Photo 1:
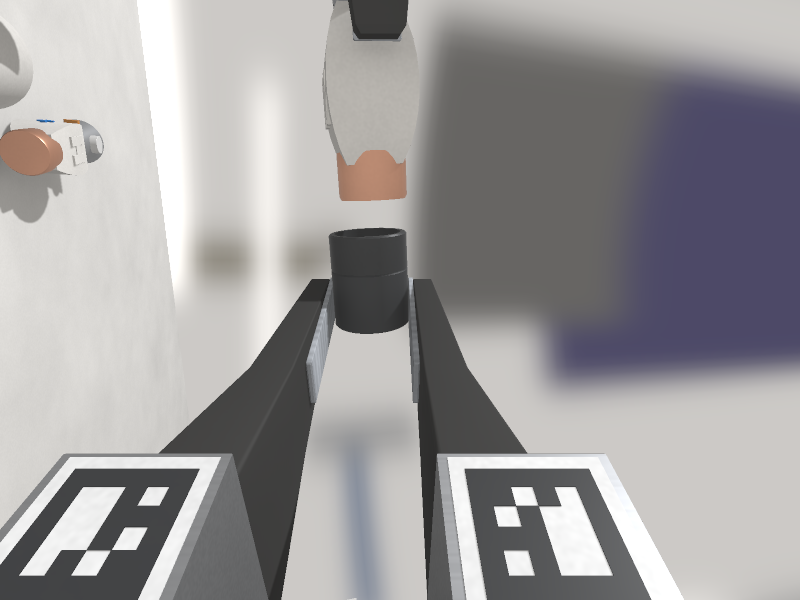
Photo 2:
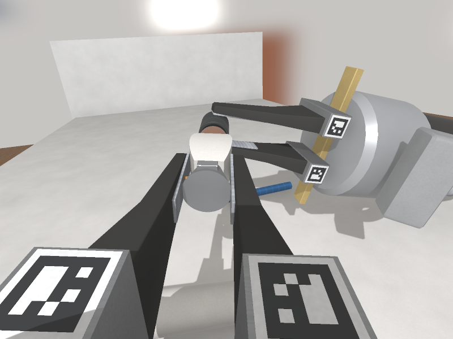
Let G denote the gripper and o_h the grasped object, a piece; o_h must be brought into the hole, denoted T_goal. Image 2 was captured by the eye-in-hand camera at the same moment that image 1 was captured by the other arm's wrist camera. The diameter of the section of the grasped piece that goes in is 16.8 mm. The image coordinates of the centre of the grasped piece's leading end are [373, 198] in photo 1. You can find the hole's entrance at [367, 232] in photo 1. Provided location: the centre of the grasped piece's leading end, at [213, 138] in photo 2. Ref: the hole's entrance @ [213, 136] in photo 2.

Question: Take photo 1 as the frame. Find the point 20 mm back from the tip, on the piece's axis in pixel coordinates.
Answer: [368, 112]
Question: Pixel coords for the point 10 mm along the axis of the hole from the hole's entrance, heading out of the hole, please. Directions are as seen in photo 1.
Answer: [365, 191]
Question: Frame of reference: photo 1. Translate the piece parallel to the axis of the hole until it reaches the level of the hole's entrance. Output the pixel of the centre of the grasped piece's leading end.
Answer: [375, 231]
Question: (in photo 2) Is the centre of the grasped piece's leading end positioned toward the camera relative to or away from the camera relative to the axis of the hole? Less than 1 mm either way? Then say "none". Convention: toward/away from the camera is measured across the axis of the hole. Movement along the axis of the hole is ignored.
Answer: Toward
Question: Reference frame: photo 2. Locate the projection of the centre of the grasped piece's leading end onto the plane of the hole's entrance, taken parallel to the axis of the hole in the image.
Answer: [213, 133]
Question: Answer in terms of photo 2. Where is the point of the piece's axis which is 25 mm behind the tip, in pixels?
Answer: [210, 157]
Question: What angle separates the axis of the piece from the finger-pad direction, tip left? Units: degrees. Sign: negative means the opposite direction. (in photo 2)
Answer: 0
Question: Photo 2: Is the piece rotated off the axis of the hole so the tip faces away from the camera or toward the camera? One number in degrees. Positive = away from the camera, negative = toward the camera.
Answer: 0
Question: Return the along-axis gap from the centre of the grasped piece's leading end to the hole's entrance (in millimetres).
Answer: 8.2
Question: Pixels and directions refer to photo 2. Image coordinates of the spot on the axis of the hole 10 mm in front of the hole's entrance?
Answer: [212, 143]
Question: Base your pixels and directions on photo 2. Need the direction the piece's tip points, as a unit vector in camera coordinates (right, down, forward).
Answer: [0.01, -0.49, 0.87]
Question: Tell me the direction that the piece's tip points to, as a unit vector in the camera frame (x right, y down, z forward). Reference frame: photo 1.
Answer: [0.04, 0.96, 0.27]
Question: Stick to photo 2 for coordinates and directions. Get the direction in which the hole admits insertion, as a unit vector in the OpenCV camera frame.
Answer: [0.01, -0.49, 0.87]
